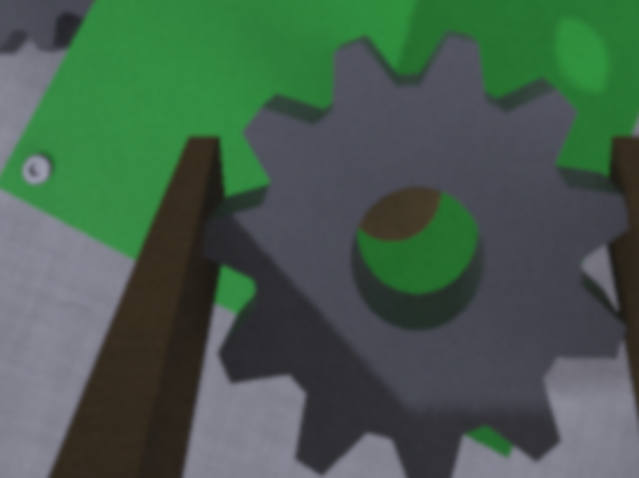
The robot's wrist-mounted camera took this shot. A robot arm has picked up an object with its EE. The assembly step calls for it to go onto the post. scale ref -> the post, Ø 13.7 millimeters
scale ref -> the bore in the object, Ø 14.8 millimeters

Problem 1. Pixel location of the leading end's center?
(417,227)
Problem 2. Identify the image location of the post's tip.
(392,187)
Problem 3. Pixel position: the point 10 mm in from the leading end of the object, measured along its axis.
(417,248)
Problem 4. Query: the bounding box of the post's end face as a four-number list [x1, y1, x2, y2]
[342, 134, 441, 241]
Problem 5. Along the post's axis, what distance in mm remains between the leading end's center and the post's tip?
Unclear when looking along the axis: about 0 to 18 mm. A look from the side would help.
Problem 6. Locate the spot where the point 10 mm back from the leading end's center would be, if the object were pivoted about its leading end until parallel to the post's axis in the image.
(419,239)
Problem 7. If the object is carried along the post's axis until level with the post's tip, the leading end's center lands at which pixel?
(414,212)
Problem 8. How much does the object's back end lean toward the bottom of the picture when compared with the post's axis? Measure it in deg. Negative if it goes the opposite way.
5.6
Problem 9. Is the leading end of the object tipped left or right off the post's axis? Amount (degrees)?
right, 1.4°
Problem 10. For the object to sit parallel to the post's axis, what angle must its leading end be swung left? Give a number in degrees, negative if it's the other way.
1.4
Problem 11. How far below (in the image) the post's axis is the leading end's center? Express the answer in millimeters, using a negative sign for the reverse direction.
3
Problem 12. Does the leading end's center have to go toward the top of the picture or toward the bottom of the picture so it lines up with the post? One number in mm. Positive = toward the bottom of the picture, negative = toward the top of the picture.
-3
